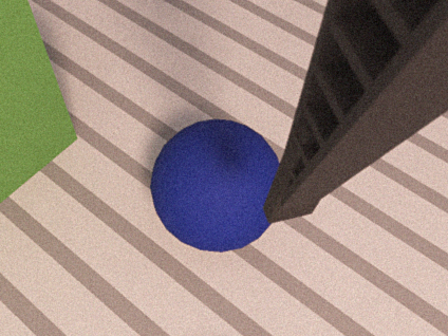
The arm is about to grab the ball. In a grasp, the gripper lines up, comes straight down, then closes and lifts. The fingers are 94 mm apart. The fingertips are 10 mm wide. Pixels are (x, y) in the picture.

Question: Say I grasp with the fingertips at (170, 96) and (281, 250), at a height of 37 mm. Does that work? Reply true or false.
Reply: true
